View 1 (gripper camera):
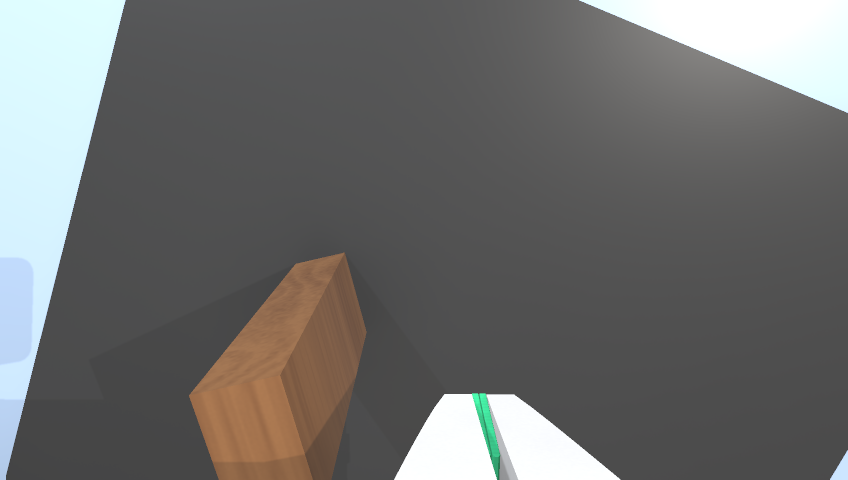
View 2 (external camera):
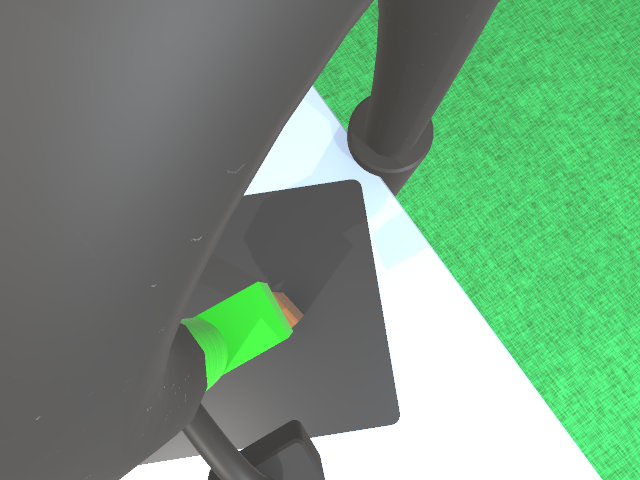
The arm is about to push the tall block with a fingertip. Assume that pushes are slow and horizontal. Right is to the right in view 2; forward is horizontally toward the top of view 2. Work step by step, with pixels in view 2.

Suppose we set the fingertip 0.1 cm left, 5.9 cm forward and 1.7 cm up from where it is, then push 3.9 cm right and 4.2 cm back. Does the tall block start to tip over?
Center of mass: (282, 312)
Path: (226, 267) to (271, 318)
The push is 9.3 cm up, and the edge of the base is 1.7 cm past the center of mass.
Tipping takes table friction over about 0.2, and most tables have more.
Answer: Yes
